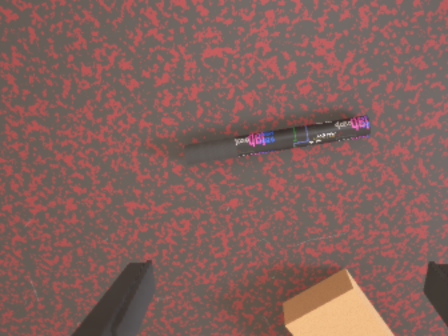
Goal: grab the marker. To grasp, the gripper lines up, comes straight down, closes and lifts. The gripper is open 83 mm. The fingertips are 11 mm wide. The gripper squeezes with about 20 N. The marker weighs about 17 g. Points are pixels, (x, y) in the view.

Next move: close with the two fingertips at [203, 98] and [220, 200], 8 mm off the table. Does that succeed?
Yes
